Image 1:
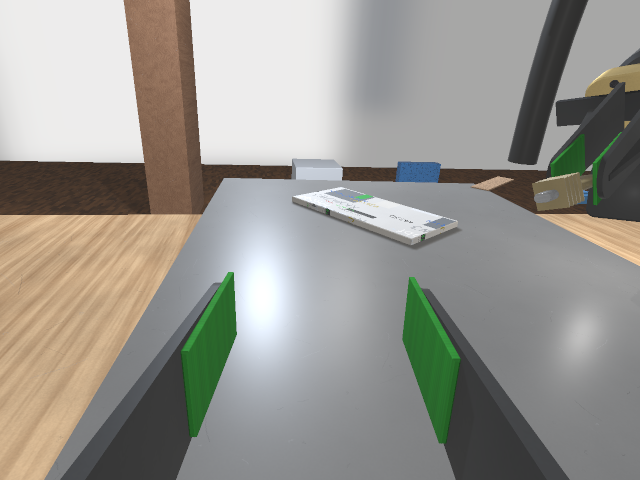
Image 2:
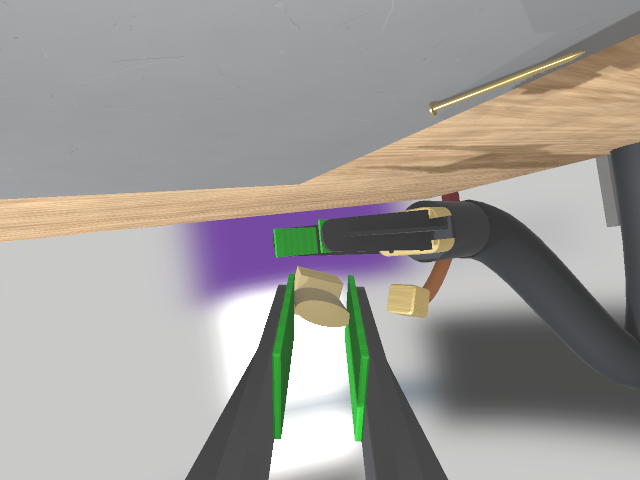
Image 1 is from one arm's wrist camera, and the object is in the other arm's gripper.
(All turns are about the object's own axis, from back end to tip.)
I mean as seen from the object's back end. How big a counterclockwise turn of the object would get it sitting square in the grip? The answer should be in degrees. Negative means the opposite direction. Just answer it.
13
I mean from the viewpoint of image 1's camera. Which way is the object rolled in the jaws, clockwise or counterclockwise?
counterclockwise
